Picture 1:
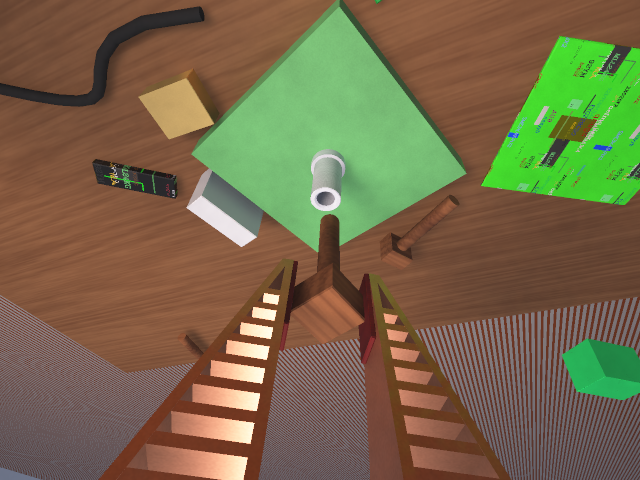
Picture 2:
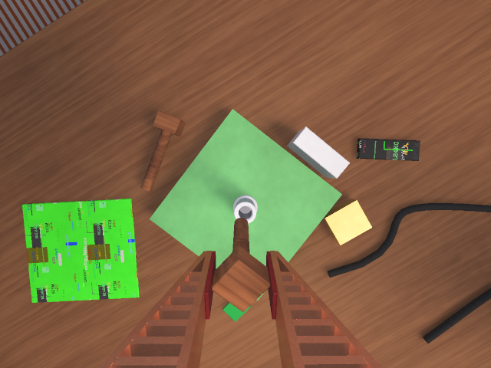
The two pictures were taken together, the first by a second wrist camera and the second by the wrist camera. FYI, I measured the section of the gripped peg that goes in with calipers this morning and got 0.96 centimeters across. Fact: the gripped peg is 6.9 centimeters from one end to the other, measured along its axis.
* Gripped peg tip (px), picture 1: (329, 222)
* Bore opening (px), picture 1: (325, 200)
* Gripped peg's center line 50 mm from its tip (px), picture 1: (328, 283)
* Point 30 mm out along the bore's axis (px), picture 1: (322, 238)
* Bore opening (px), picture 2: (245, 212)
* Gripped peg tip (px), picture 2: (241, 223)
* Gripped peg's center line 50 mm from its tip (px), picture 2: (241, 264)
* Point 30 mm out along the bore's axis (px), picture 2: (244, 220)
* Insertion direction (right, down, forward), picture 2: [0.00, -0.06, 1.00]
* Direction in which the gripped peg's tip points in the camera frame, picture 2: [-0.01, -0.30, 0.95]
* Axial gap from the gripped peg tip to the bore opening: 22.1 mm
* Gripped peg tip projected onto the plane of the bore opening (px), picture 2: (241, 218)
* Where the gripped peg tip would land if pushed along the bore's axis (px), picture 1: (331, 195)
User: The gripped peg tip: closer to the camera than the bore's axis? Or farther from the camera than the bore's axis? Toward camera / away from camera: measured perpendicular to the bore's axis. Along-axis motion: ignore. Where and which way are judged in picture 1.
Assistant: Closer
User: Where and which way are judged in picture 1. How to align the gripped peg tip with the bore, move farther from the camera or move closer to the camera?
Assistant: Farther
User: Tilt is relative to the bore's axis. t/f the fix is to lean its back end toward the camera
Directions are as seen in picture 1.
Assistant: false
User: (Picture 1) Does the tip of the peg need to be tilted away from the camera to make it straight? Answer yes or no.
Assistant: no
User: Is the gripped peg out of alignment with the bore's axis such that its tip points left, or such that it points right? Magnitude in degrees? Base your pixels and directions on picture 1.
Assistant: Left, 1°
